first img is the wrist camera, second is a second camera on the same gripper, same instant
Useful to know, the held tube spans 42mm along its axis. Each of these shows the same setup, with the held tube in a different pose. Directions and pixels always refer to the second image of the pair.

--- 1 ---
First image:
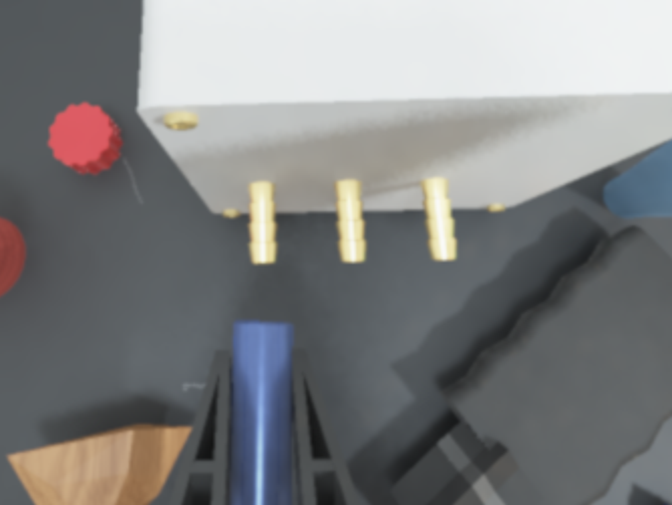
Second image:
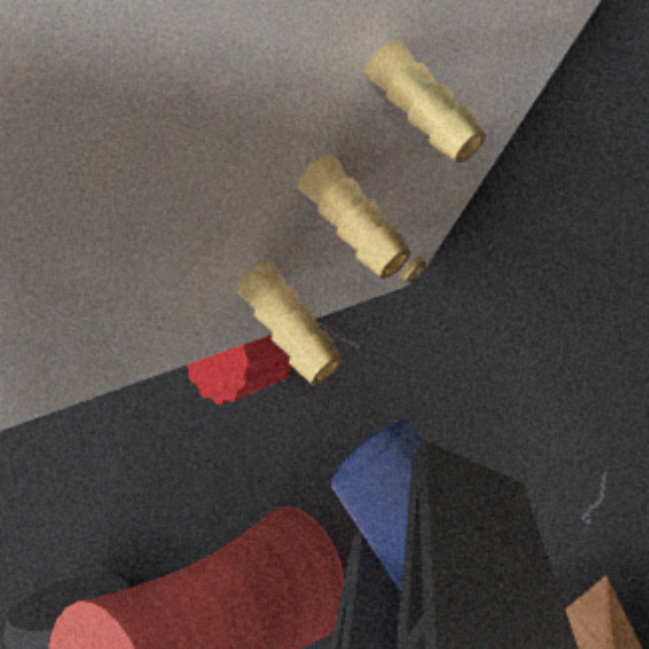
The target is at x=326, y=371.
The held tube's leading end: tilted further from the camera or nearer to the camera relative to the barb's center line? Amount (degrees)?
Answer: Nearer, 2 degrees
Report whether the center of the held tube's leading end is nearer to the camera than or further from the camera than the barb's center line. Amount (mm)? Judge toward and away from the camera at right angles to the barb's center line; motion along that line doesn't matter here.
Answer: Nearer, 1 mm
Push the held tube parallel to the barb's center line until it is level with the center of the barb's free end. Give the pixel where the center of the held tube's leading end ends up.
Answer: x=314, y=377

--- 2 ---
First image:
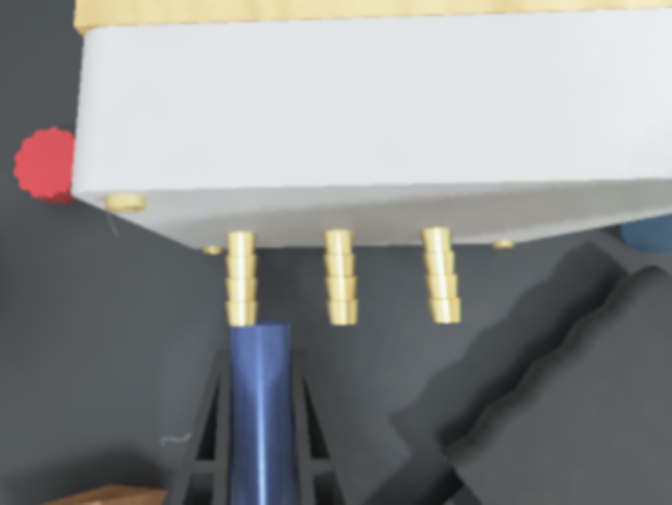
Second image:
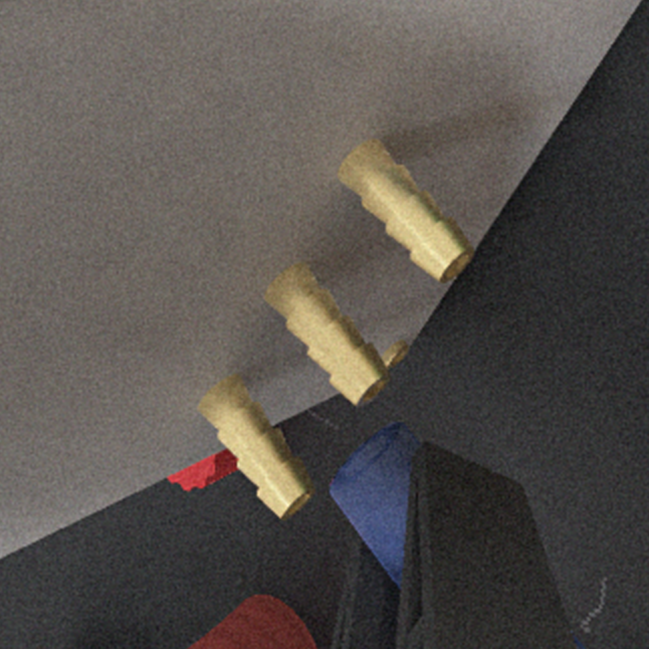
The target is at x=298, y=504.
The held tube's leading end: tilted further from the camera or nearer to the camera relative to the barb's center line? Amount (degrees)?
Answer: 0 degrees
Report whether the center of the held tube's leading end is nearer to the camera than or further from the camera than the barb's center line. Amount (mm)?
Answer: Further, 5 mm
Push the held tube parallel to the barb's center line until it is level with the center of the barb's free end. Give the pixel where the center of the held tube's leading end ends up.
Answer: x=365, y=455

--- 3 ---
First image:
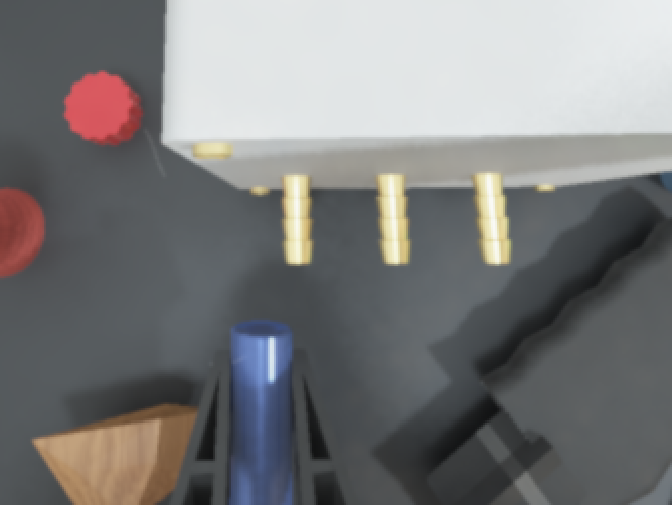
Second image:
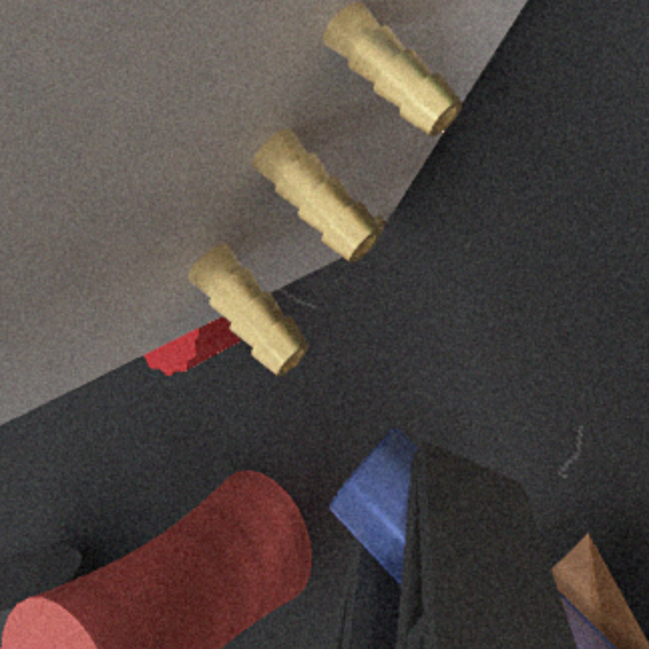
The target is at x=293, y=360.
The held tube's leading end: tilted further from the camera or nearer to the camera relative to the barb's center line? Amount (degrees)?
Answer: Nearer, 5 degrees
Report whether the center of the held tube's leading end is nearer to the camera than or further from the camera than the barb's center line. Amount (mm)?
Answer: Further, 9 mm
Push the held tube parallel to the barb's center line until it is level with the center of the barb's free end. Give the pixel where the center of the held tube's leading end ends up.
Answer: x=294, y=385

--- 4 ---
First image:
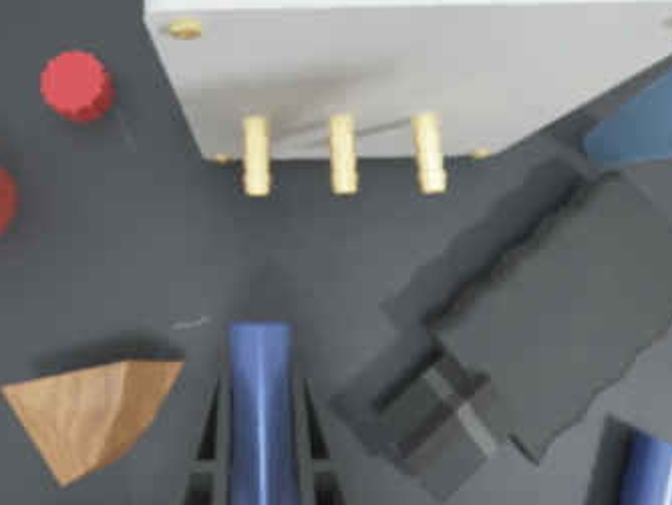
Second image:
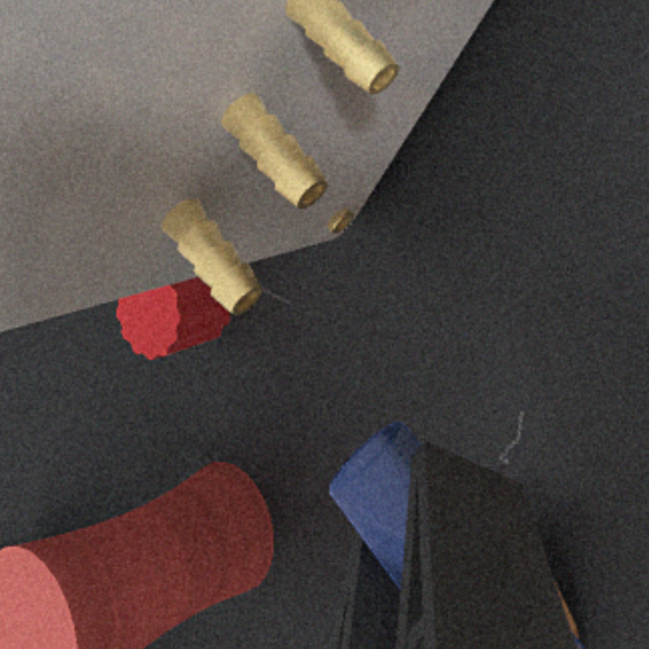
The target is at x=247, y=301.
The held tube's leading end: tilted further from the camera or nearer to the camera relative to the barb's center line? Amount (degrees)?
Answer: 0 degrees
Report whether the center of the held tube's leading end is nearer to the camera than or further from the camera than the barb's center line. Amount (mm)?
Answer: 0 mm
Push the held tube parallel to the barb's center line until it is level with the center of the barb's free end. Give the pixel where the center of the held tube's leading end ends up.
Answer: x=247, y=301
